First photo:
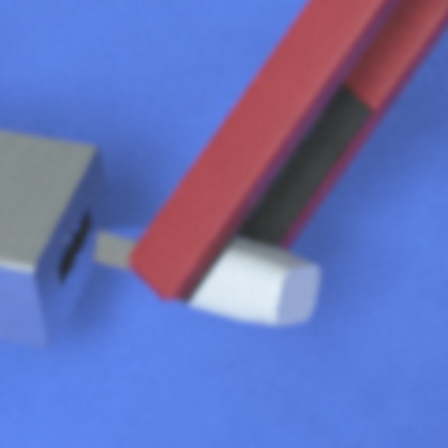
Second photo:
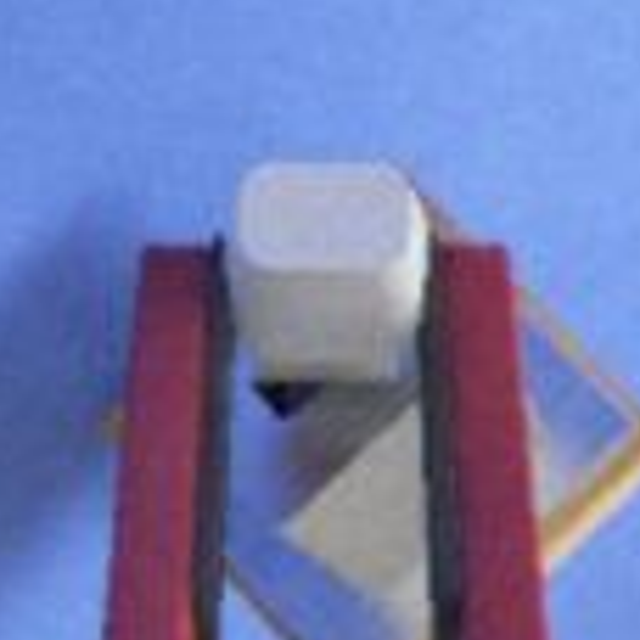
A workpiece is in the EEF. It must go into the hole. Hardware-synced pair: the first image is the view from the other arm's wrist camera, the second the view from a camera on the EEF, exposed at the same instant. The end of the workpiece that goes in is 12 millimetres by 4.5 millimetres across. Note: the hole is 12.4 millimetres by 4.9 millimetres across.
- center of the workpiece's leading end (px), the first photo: (117, 243)
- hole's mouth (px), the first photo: (74, 246)
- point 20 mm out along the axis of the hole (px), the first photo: (199, 268)
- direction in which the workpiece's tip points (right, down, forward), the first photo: [-0.90, -0.14, 0.42]
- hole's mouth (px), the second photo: (316, 356)
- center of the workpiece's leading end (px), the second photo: (325, 354)
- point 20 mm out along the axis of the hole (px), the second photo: (262, 292)
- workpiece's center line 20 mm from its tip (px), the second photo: (325, 271)
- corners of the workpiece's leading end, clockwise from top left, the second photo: (254, 328), (396, 328), (397, 380), (253, 380)
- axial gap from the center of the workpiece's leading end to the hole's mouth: 7.5 mm
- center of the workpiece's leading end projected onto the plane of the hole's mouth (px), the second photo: (343, 375)
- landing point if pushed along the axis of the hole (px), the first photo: (70, 235)
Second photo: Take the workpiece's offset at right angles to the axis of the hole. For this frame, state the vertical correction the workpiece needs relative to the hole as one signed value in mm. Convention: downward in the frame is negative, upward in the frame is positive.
+1.9 mm
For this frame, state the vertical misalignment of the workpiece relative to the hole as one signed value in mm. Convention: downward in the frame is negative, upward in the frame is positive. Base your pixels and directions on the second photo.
-1.9 mm
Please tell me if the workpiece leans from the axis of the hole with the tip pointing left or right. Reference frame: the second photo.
left
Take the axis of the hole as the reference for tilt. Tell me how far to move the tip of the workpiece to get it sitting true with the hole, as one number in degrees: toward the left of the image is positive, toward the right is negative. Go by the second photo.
-12°
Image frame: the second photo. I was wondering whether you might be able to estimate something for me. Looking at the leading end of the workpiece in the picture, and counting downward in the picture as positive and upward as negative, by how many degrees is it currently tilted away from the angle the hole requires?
+3°
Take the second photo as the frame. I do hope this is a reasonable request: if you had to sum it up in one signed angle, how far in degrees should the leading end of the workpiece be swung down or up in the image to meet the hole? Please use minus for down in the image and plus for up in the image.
+3°
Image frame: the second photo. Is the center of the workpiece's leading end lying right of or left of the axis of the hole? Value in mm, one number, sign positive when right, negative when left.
2.4
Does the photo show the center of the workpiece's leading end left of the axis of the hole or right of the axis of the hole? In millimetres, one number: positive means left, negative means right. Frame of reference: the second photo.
-2.4
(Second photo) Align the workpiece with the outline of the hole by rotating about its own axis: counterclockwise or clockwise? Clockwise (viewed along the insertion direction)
counterclockwise
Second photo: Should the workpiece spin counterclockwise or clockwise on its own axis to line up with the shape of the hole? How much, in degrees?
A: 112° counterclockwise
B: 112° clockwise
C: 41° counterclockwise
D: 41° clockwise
C
